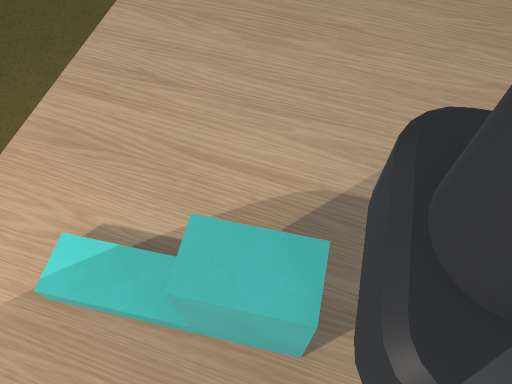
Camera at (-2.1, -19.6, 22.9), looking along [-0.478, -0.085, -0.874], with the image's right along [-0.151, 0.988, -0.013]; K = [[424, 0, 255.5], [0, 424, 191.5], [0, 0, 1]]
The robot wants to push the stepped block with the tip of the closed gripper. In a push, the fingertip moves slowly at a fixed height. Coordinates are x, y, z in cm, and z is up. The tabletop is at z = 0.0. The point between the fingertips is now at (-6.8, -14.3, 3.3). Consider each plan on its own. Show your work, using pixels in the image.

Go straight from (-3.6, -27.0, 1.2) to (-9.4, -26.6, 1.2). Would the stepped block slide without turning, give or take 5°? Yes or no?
Center of mass: (219, 290)
Path: (114, 365) to (154, 253)
Looking along the push, its line passes 4.2 cm left of the center of mass.
Pushing on the left turns it clockwise.
Answer: No

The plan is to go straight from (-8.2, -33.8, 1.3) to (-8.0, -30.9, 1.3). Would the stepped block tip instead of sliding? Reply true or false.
Center of mass: (219, 290)
Path: (19, 255) to (69, 266)
The push is 1.3 cm up, and the edge of the base is 4.4 cm past the center of mass.
Tipping takes table friction over about 3.4, and most tables have less.
Answer: false
